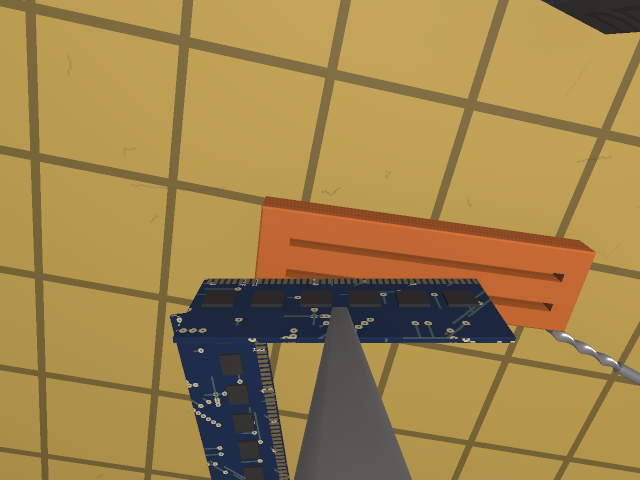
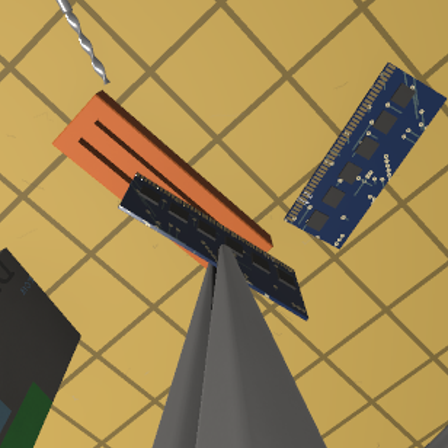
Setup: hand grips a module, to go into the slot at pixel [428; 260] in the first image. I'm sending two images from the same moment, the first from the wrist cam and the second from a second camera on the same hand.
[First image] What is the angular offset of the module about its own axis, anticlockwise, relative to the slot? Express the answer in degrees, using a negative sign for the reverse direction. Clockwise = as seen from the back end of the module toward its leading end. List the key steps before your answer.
Across its leading end, its midline runs from [211, 280] to [469, 280]
Matched to the slot, that would run from [211, 263] to [465, 296]
So it's rolled about 8° anticlockwise
Answer: 8
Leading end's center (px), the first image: [340, 280]
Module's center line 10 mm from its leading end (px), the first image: [341, 295]
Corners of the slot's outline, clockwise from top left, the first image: [293, 237], [562, 274], [559, 282], [291, 246]
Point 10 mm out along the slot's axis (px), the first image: [436, 274]
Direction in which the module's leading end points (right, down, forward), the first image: [0.00, -0.37, 0.93]
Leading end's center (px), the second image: [217, 223]
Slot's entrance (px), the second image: [157, 203]
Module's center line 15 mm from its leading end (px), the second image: [217, 241]
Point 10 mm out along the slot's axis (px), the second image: [154, 214]
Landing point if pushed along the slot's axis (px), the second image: [217, 223]
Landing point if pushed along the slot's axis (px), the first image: [340, 280]
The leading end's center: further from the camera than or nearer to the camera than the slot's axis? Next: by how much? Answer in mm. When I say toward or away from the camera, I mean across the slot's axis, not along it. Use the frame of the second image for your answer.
Further, 5.7 mm
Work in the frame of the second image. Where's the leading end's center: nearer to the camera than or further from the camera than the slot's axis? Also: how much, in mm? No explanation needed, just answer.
Further, 5.7 mm
